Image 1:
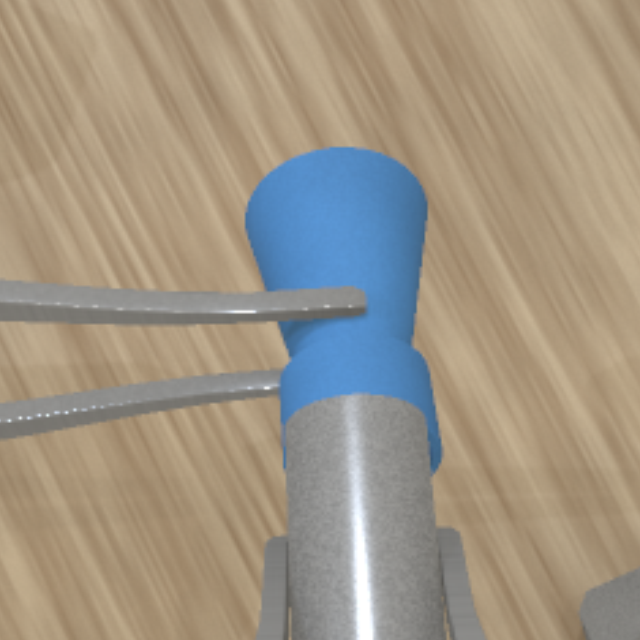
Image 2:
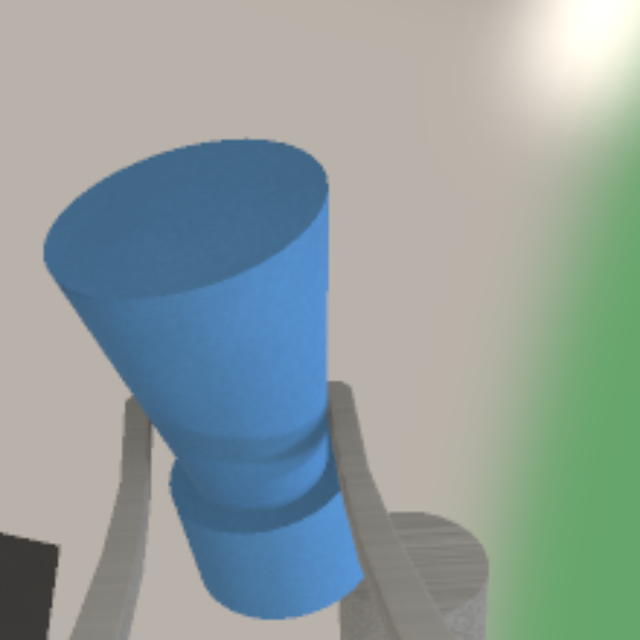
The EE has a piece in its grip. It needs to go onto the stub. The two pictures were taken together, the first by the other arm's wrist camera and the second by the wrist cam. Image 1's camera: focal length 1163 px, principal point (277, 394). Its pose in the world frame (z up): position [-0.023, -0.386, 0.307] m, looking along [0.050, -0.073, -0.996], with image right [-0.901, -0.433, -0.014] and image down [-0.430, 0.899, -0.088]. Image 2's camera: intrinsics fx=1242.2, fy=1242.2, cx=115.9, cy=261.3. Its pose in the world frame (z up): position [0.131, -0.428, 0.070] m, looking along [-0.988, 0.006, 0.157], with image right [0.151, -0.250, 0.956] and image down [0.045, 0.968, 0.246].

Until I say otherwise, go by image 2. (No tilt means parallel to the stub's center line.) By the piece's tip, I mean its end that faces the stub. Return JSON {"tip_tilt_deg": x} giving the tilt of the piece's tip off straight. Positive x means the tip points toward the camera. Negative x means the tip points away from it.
{"tip_tilt_deg": -3}
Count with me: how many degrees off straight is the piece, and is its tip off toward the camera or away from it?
3 degrees, away from the camera.
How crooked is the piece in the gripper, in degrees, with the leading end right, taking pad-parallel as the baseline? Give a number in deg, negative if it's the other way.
10
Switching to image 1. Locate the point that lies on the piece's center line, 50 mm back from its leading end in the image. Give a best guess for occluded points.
(338, 235)
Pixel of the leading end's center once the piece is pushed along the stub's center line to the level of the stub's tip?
(364, 475)
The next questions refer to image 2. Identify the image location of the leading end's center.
(286, 550)
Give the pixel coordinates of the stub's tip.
(412, 560)
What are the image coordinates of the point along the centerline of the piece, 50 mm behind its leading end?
(192, 244)
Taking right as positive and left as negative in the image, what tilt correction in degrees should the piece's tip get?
-10°
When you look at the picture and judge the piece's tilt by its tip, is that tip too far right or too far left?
The tip is too far right.
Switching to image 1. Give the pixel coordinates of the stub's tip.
(355, 427)
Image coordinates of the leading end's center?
(363, 462)
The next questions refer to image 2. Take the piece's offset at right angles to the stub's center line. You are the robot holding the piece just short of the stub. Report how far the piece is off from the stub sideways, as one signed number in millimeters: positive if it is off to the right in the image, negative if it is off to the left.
-16.6 mm
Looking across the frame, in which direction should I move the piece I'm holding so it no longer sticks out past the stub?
To the right.
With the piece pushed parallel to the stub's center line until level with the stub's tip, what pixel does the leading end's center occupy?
(287, 562)
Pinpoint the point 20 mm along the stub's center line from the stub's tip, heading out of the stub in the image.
(412, 441)
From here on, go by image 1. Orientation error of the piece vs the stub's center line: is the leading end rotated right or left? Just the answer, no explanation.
right
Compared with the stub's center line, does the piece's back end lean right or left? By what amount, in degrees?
left, 2°
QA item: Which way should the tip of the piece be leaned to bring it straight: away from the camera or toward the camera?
The tip should be leaned 10° away from the camera.
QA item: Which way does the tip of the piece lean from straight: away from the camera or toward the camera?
The tip leans 10° toward the camera.
